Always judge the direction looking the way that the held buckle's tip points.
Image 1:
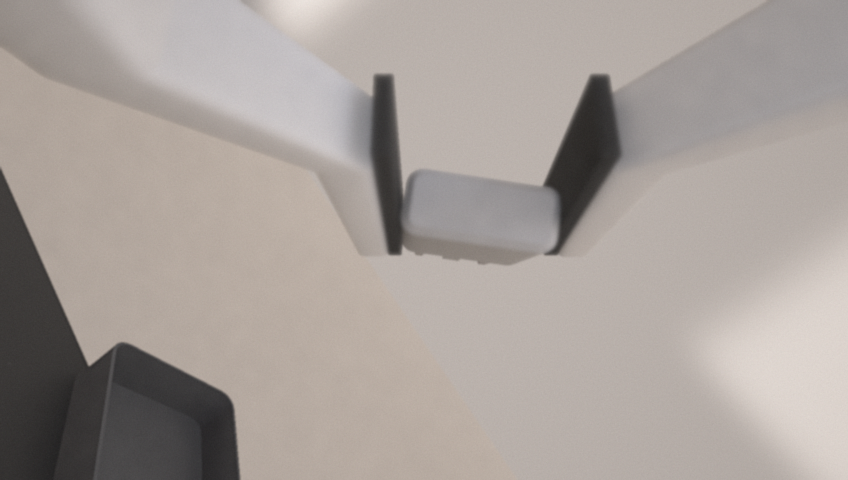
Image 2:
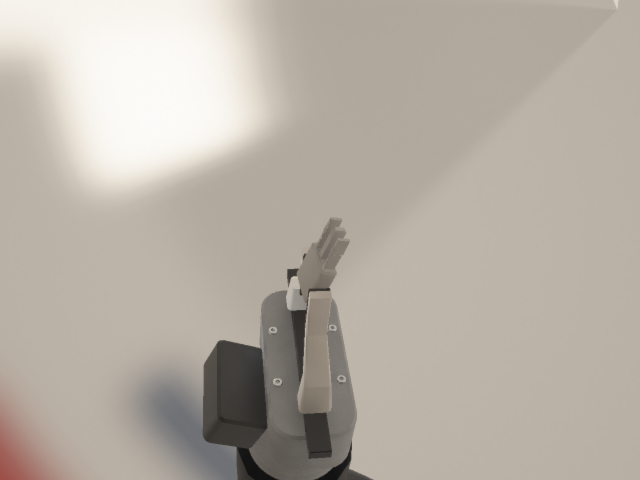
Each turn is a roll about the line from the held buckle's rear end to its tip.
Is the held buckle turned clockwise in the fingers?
Yes

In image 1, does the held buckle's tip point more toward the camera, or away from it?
Away

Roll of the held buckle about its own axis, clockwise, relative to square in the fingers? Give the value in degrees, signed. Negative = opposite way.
8
